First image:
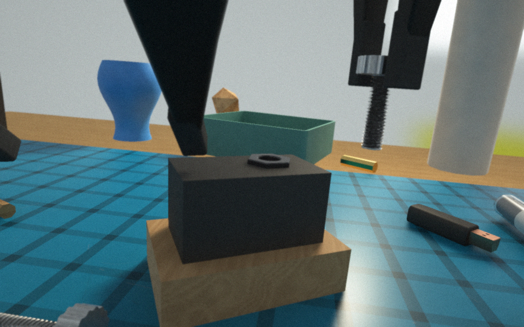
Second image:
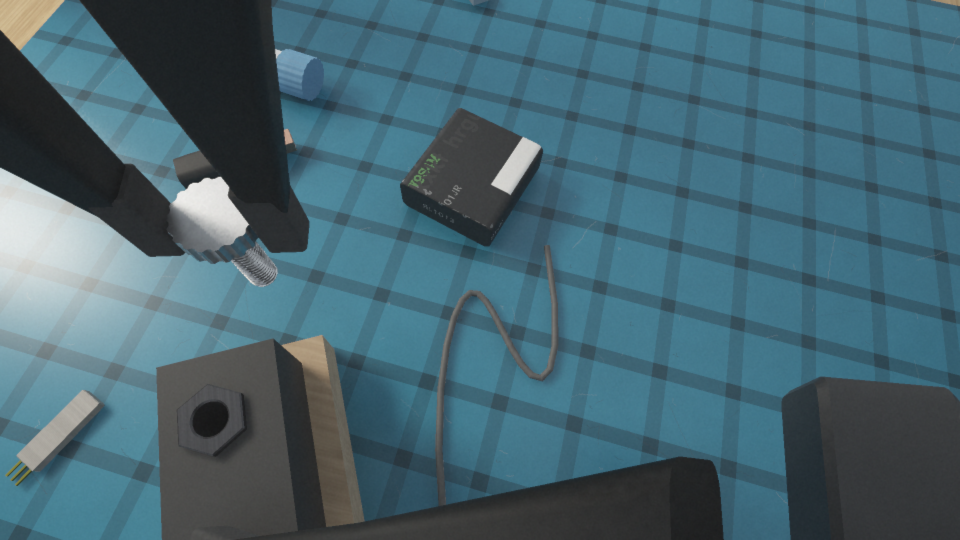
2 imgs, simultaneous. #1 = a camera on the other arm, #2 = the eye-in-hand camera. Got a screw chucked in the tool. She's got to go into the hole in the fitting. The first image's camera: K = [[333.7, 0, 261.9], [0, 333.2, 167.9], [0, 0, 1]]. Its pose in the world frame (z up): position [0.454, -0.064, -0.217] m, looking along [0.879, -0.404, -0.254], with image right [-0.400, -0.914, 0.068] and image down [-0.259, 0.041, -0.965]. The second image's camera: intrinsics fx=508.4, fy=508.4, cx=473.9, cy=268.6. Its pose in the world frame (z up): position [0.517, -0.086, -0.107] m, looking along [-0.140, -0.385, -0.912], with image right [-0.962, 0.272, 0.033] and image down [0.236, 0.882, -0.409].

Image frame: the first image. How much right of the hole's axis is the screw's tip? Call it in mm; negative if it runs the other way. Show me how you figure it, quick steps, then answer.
Tip at x=371, y=148, hole at x=269, y=158
Gap along the axis ≈ 7.8 mm
Pushed straight in, it lands at x=368, y=167
Its miss has a component of 99.2 px right
Scale that way ≈ 2.5 px/mm
Offset = 99.2 / 2.5 = 39.7 mm
So: 39.7
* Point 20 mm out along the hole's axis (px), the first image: x=273, y=109
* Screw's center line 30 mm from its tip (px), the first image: x=383, y=68
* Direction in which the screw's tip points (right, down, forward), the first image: [-0.07, 0.96, 0.25]
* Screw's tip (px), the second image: x=263, y=274
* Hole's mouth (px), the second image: x=209, y=418
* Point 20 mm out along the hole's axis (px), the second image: x=171, y=406
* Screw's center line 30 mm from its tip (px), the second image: x=218, y=221
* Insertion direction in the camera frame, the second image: [-0.03, 0.41, 0.91]
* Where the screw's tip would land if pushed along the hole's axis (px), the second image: x=273, y=285

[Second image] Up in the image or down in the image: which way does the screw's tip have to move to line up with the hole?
Down

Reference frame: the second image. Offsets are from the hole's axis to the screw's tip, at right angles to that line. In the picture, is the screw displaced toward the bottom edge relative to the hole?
No
